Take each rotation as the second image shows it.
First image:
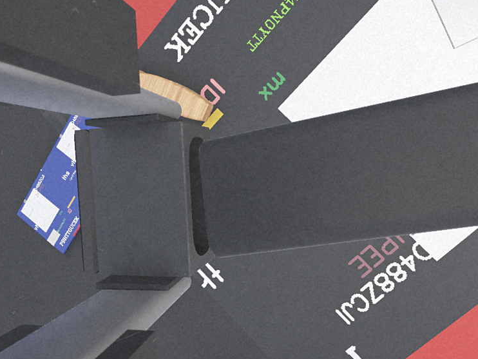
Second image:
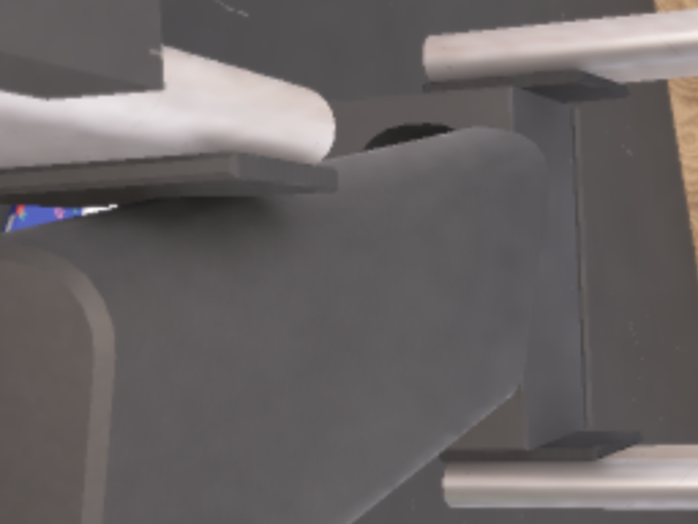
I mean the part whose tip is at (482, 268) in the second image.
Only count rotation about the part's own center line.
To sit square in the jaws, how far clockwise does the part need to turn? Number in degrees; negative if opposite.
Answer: -12.8
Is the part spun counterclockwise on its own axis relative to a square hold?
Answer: No
